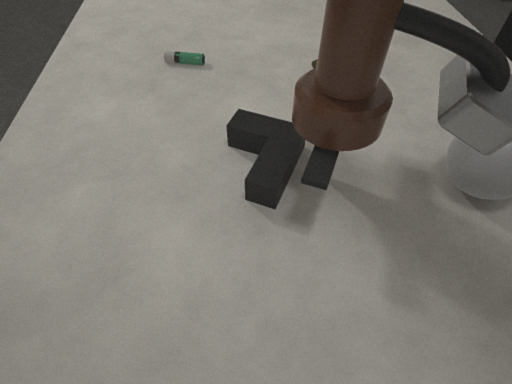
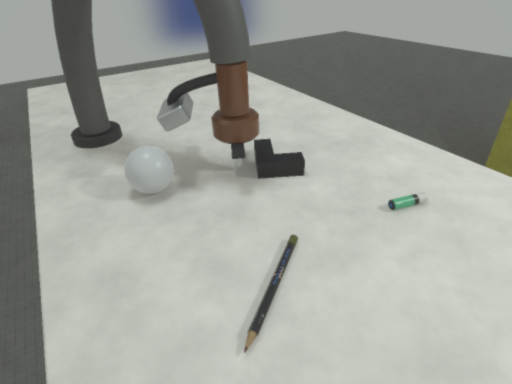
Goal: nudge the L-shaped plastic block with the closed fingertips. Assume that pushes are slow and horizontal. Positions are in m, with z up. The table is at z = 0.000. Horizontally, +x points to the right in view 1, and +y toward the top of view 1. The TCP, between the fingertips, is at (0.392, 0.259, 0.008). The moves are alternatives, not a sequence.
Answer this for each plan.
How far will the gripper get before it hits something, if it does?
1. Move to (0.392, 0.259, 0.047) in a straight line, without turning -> All the way
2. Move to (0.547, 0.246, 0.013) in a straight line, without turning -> About 0.088 m
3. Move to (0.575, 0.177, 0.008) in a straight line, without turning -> About 0.090 m
